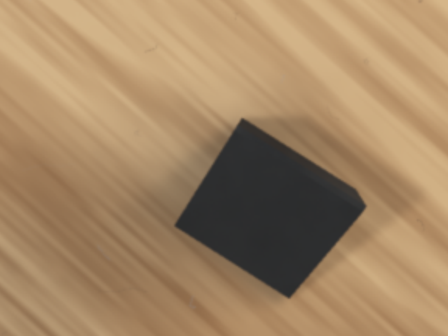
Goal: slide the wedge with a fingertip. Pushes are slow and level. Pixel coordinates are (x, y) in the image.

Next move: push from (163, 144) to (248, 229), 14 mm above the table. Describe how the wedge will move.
It slides, and turns counterclockwise by about 45° (seen from above).
